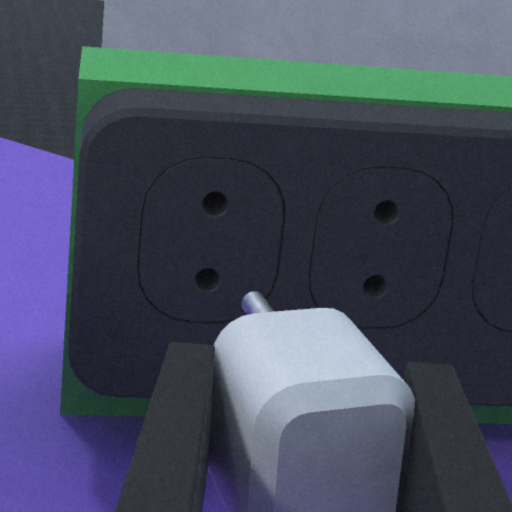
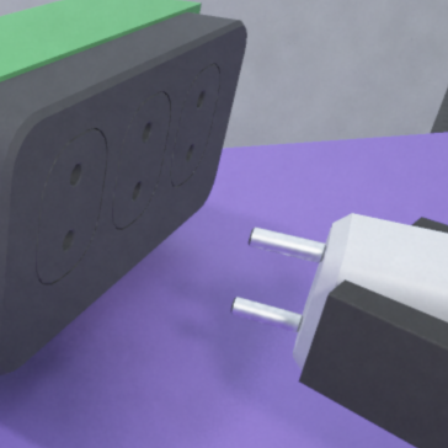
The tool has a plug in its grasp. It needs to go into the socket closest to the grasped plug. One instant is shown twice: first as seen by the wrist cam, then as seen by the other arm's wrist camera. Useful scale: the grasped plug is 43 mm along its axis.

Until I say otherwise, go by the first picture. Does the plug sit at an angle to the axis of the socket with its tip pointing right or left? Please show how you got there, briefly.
Tip at x=248, y=346
30 mm back along its center line: x=306, y=439
If it were straight, that would be at x=276, y=441
The difference has a component of 29.3 px right
At about 6.32 px/mm, that's 29.3 / 6.32 = 4.6 mm
Its back end leans asin(4.6 / 30) = 9° that way, so its tip points left
Final answer: Left
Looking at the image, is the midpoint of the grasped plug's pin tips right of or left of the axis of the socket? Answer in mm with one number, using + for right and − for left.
1.5
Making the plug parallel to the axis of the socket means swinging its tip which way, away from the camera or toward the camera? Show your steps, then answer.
If it were straight, the plug would be seen about 30° from end-on
It's seen about 34° from end-on
Its back end leans 34 - 30 = 4° away from the camera, so its tip points toward the camera
Final answer: Away
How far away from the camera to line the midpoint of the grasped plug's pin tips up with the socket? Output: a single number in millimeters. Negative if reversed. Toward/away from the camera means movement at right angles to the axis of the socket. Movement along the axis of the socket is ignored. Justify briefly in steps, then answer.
The first picture: tip at x=248, y=346, socket at x=211, y=242
The second picture: tip at x=240, y=271, socket at x=72, y=208
Let g be the gap along the axis, d the offset away from the first picture's camera, and s the offset to the right in the first picture
s ≈ 1.5 mm
In the first picture it looks 20.7 mm out along the axis: 0.4 g + 0.91 d - 0.01 s = 20.7
In the second picture it looks 40.8 mm out along the axis: 0.91 g + 0.31 d + 0.27 s = 40.8
Solving: g = 43.1 mm, d = 3.8 mm
Final answer: -3.8
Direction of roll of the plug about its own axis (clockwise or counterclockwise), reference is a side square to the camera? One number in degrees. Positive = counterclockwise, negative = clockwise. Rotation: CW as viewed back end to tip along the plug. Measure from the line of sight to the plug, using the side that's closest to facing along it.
-32
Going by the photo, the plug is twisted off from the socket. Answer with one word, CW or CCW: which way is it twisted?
CCW
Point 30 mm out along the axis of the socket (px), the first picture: x=227, y=301
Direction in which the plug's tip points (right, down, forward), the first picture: [-0.27, -0.28, 0.92]
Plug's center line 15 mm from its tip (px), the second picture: x=311, y=290
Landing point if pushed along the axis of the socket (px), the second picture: x=76, y=214
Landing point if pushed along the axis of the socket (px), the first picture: x=221, y=254
